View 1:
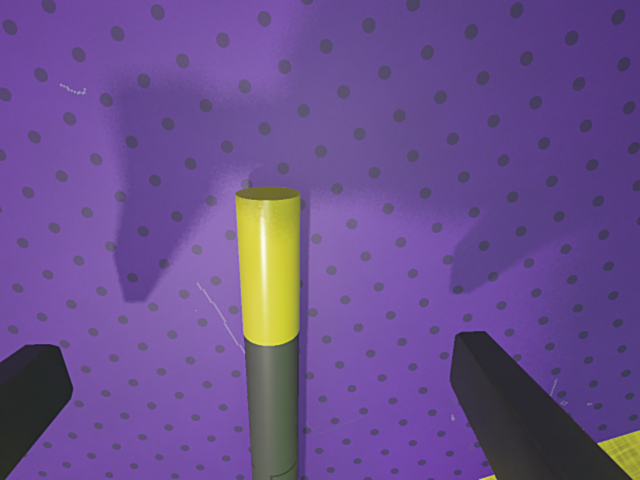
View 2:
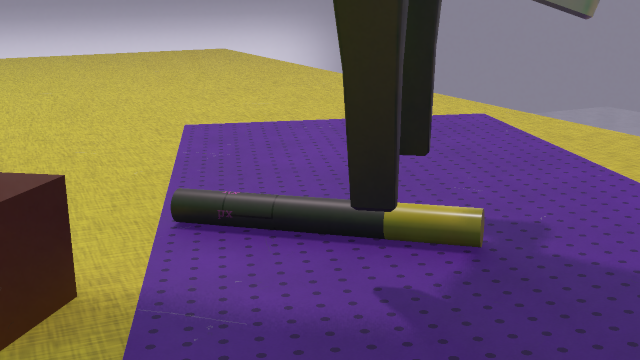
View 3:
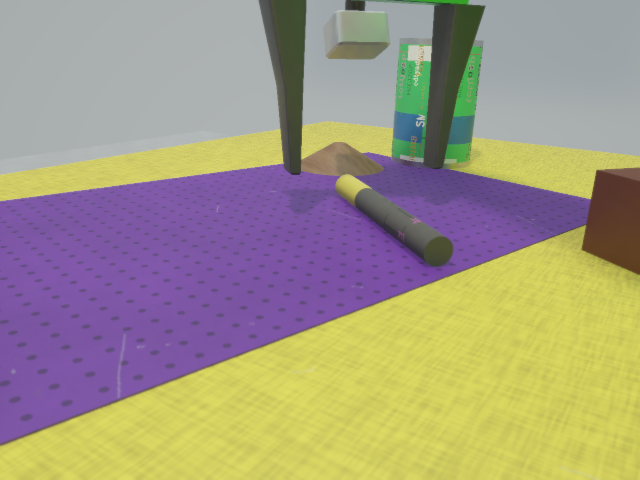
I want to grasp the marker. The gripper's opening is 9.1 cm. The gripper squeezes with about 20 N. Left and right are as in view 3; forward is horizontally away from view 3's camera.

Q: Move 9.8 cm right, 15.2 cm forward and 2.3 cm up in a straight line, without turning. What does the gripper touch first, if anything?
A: The can
